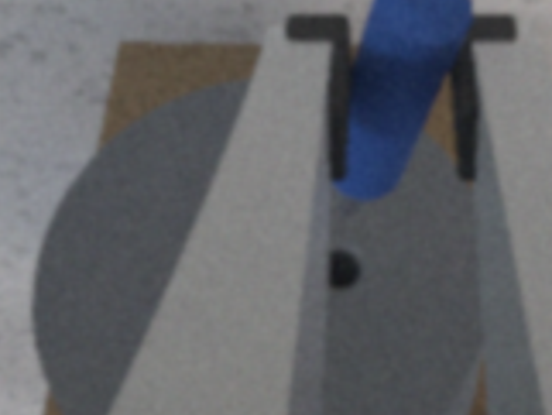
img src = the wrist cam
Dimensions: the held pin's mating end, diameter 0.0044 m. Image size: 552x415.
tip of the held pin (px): (342, 217)
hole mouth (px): (339, 266)
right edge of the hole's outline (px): (361, 265)
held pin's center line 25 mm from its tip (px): (375, 131)
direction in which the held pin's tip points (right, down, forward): [-0.18, 0.58, 0.79]
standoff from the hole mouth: 10.7 mm
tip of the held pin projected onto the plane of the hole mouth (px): (344, 253)
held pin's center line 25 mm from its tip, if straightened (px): (337, 118)

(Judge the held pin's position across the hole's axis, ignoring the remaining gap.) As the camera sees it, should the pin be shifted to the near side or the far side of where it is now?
the near side

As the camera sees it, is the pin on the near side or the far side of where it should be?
the far side

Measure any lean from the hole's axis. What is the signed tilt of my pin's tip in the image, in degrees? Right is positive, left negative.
-10°

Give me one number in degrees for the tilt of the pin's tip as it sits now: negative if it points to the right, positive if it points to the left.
+10°

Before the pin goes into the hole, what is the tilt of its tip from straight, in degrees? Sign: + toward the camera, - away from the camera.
-4°
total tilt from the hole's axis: 11 degrees
